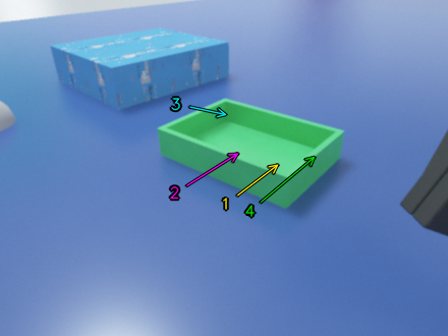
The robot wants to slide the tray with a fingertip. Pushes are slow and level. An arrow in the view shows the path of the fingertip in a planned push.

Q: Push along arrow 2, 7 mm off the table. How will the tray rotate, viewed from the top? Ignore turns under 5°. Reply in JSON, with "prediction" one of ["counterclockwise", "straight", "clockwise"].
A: {"prediction": "straight"}
